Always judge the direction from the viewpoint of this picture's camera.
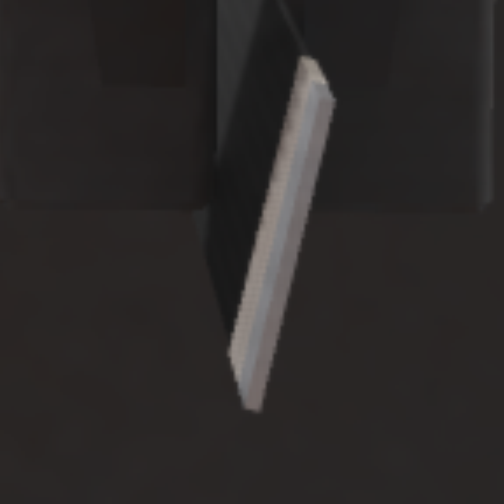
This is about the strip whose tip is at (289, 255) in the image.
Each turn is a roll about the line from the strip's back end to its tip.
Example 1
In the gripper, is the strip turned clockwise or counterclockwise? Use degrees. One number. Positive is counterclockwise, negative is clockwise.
-13
